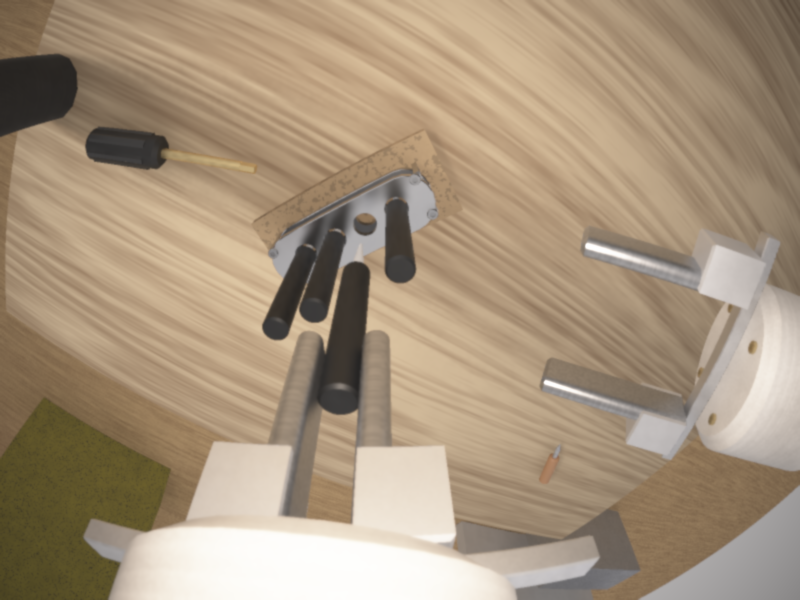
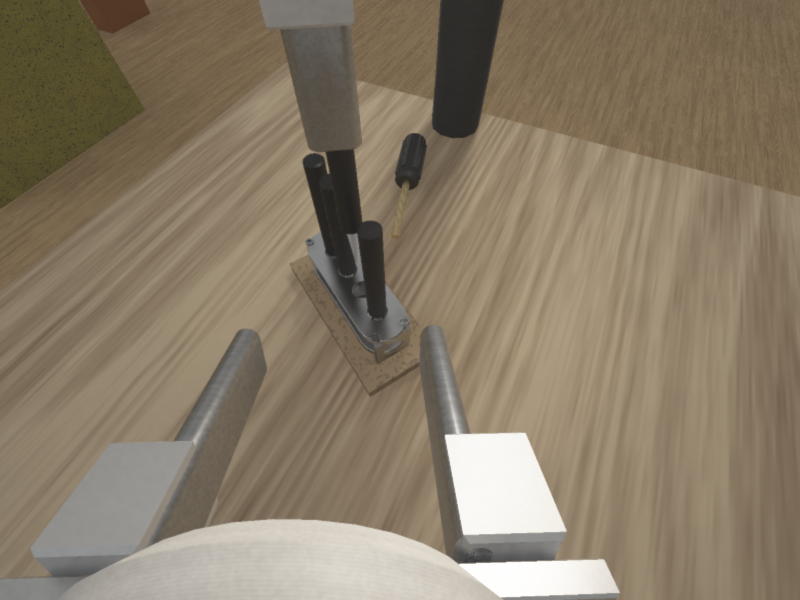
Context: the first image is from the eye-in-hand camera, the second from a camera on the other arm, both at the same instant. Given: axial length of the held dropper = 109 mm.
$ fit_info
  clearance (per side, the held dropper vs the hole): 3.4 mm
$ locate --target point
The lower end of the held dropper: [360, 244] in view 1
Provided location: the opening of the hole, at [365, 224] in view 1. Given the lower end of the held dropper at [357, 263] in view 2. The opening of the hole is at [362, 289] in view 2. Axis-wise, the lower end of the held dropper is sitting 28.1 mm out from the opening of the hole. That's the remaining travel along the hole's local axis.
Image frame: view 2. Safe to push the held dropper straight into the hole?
Yes. It's lined up and straight, so push it straight in.
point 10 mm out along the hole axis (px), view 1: [364, 230]
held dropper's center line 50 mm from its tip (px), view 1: [353, 293]
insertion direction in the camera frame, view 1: [-0.03, -0.50, 0.86]
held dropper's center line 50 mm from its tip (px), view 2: [347, 201]
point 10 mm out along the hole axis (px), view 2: [360, 281]
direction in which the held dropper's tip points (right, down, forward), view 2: [0.01, 0.52, 0.85]
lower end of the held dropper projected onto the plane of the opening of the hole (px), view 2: [361, 288]
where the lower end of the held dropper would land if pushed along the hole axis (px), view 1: [363, 225]
